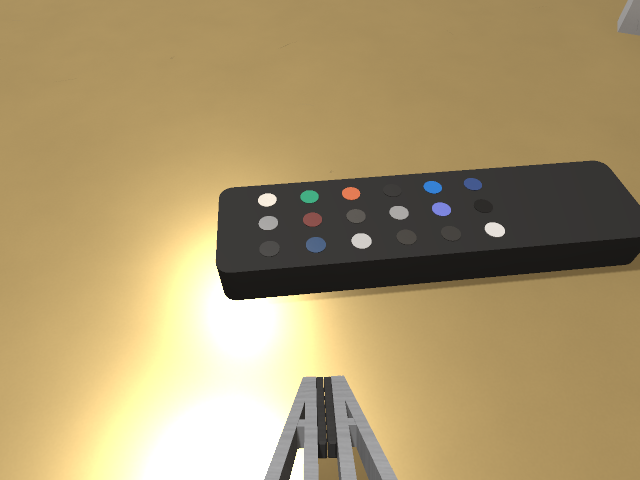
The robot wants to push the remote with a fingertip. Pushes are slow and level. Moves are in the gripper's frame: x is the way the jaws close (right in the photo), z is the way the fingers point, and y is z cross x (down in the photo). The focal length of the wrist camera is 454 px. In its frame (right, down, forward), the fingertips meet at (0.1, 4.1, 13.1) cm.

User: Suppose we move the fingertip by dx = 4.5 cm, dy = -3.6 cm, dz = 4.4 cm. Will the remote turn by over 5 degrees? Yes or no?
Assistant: No

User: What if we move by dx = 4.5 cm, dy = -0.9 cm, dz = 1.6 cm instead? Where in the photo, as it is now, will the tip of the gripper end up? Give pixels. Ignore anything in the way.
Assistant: (460, 328)
